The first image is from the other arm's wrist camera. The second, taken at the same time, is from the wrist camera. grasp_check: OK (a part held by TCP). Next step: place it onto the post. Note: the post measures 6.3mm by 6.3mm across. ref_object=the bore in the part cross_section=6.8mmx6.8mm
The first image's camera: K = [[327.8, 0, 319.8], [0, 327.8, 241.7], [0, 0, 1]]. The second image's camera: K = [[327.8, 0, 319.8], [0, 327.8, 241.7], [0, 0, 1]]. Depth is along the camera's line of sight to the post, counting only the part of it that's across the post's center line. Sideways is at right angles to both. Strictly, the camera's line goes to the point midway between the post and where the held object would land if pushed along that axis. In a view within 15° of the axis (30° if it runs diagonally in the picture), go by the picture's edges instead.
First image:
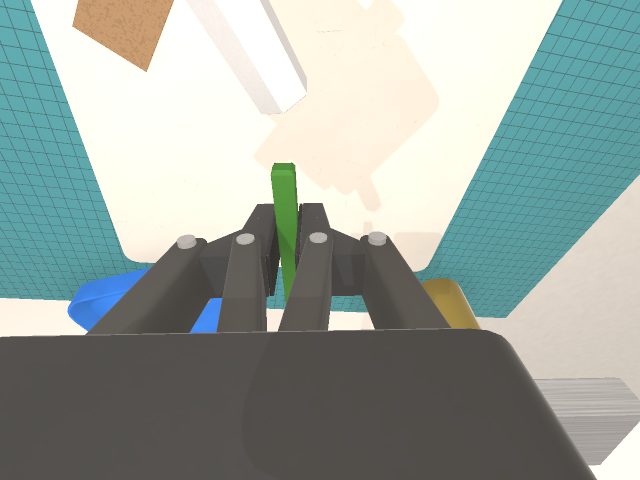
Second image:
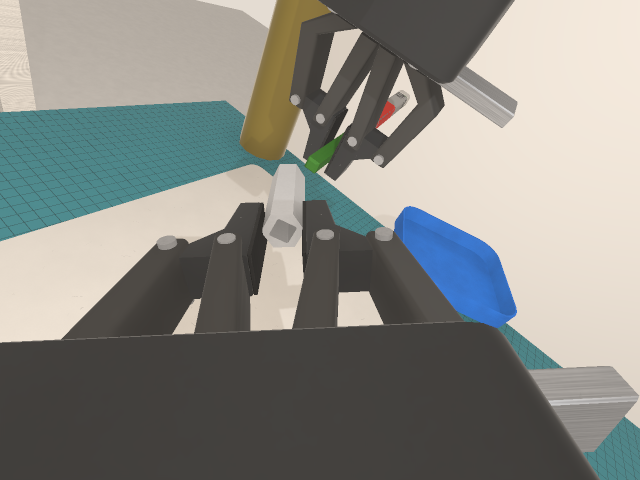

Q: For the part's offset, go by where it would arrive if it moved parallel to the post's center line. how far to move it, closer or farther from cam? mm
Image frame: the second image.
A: closer, 0.8 mm
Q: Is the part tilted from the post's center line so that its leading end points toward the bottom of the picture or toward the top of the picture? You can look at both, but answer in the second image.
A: Up
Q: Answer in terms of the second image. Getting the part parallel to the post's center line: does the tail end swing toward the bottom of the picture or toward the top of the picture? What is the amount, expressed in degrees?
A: 16 deg up
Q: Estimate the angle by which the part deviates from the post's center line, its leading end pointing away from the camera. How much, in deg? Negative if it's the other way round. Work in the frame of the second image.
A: 23
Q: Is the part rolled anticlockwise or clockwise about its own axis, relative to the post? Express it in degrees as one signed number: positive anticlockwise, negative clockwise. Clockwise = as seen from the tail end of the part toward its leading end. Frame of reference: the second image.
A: -2
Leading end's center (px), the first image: (284, 97)
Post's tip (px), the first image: (282, 166)
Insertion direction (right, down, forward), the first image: [0.01, 0.77, 0.63]
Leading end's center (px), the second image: (288, 177)
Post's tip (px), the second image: (310, 165)
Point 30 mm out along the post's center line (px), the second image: (277, 190)
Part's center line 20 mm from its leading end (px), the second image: (286, 196)
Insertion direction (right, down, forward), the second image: [0.43, -0.51, 0.74]
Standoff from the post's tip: 17.6 mm
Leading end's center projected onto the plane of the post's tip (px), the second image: (307, 163)
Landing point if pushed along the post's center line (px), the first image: (289, 166)
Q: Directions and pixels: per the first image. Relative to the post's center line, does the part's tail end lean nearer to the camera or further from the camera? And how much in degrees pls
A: 13 deg nearer
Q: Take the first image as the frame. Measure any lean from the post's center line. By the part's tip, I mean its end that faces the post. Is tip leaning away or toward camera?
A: away
